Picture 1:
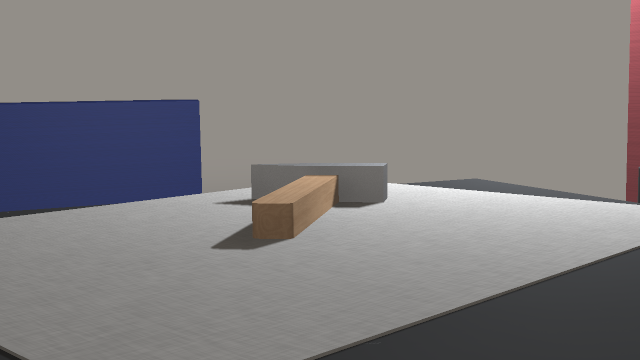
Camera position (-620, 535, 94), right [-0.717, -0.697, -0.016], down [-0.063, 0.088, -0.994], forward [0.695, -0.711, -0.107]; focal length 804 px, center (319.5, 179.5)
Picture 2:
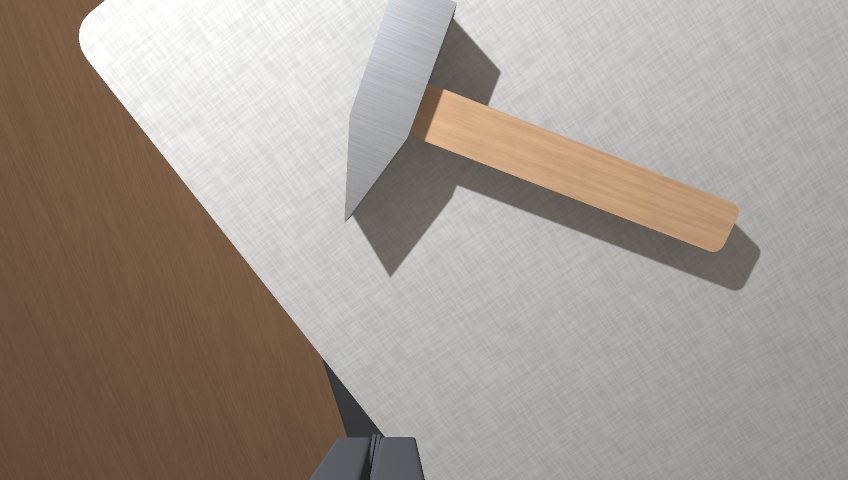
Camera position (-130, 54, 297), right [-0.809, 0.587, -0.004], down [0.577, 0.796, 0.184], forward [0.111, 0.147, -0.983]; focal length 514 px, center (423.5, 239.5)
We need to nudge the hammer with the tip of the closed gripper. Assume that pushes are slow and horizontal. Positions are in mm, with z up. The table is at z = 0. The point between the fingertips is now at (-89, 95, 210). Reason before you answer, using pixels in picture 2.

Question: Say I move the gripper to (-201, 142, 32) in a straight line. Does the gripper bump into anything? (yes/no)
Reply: Path of the gripper's tip: (377, 452) to (637, 201)
Height above the table: 210 mm to 32 mm
Nothing is in the way.
Answer: no
